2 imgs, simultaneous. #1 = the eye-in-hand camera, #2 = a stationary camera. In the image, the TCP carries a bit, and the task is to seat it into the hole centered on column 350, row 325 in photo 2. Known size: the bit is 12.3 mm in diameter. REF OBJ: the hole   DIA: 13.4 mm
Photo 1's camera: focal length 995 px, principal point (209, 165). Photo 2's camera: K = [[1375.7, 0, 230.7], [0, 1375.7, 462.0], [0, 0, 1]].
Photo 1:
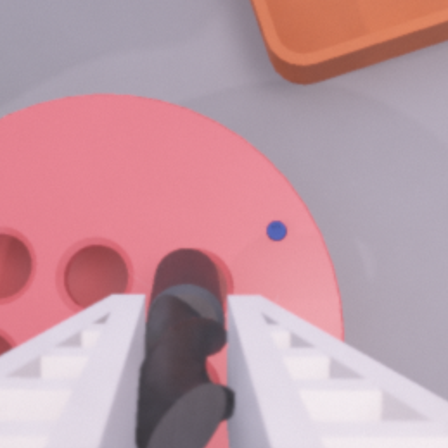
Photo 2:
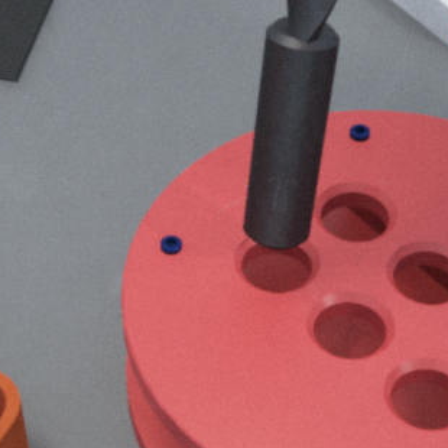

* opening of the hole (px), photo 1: (94, 276)
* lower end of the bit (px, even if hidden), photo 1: (186, 278)
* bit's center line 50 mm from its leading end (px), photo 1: (185, 343)
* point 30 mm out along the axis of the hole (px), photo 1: (55, 264)
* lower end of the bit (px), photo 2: (275, 235)
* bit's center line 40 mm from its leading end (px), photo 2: (304, 23)
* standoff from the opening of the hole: 8 mm
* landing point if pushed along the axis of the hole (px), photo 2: (273, 265)
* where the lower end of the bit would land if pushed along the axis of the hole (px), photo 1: (191, 281)
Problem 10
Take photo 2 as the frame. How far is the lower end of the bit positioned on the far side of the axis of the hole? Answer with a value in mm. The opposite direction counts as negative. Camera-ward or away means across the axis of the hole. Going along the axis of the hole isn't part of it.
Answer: 12
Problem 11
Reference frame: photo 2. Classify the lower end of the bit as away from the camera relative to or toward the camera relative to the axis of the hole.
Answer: away
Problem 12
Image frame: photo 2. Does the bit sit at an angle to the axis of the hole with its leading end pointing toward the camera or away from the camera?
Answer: toward
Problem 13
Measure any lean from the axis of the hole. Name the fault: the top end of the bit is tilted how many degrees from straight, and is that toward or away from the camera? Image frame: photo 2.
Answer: 16 degrees away from the camera
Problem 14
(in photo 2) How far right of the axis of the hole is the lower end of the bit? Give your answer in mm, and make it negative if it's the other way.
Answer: -15
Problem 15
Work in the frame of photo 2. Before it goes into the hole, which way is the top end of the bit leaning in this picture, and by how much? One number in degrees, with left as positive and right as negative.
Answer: -3°
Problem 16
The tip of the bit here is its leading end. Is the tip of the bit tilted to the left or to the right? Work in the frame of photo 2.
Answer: The tip is tilted to the left.
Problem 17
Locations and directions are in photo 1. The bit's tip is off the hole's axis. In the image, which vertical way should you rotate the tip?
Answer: Down
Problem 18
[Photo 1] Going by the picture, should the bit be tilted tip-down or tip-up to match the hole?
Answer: tip-down
